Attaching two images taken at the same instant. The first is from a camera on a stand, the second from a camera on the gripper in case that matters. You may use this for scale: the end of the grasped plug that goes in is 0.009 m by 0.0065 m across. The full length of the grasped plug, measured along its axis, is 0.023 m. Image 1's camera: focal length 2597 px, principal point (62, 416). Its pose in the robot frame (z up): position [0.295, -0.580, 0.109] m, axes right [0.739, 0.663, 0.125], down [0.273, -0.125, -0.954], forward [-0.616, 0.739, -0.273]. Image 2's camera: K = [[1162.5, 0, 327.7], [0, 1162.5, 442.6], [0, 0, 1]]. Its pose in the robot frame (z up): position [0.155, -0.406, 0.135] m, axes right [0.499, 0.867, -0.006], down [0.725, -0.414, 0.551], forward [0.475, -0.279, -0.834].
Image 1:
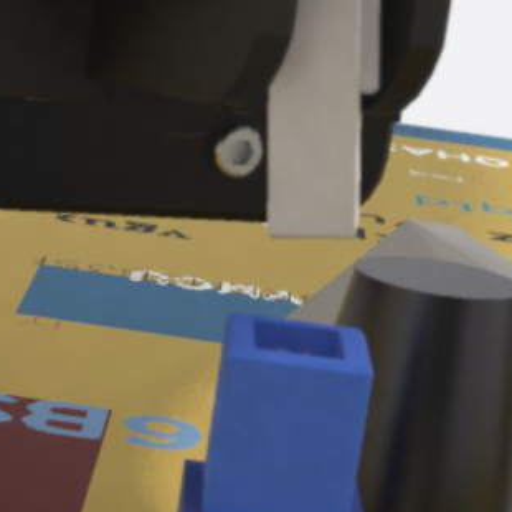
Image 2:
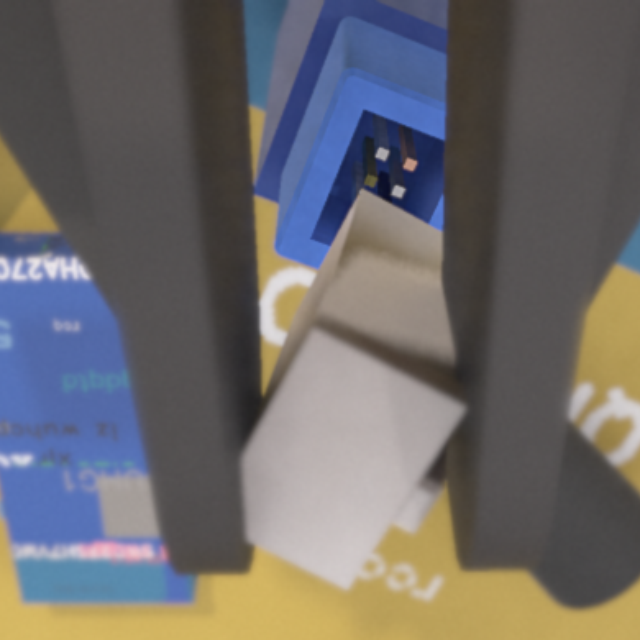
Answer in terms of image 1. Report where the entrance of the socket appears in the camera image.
(298, 339)
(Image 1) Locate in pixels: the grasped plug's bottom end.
(314, 230)
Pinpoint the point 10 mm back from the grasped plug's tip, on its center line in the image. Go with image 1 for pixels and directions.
(315, 99)
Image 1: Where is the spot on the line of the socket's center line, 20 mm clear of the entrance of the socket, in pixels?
(337, 86)
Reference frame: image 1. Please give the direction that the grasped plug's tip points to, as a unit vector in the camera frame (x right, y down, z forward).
[0.01, 0.98, 0.22]
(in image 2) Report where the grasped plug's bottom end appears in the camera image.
(375, 277)
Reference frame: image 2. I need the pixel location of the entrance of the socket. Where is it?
(385, 194)
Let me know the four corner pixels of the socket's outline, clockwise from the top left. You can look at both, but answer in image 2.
(363, 108), (464, 148), (405, 273), (310, 239)
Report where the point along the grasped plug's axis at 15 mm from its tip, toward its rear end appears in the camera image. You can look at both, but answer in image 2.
(351, 382)
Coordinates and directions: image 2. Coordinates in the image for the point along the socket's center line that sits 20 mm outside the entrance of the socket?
(399, 339)
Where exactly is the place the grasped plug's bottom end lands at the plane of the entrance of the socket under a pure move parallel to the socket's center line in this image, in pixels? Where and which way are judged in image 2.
(371, 218)
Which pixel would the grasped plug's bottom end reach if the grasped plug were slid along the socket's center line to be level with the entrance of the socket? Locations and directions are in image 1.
(296, 344)
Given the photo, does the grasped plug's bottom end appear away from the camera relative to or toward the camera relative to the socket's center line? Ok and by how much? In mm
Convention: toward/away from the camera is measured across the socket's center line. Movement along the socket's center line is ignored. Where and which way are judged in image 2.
2 mm away
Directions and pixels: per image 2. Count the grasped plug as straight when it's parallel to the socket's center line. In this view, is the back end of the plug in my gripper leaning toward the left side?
Yes
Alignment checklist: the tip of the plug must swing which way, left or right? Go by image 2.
left
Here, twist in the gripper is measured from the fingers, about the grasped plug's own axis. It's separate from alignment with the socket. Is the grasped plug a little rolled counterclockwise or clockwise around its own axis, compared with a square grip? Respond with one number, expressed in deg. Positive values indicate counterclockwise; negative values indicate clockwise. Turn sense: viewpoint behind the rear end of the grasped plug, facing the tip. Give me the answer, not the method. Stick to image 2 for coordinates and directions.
-28
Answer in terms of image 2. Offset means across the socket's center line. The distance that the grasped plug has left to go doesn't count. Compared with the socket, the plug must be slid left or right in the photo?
Right
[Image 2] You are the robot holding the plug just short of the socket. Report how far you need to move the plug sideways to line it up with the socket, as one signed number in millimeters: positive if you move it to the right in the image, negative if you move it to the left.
+1 mm
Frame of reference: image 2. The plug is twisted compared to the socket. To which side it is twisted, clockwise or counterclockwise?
Clockwise
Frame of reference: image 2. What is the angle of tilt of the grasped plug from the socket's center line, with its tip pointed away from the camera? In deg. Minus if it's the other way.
+6
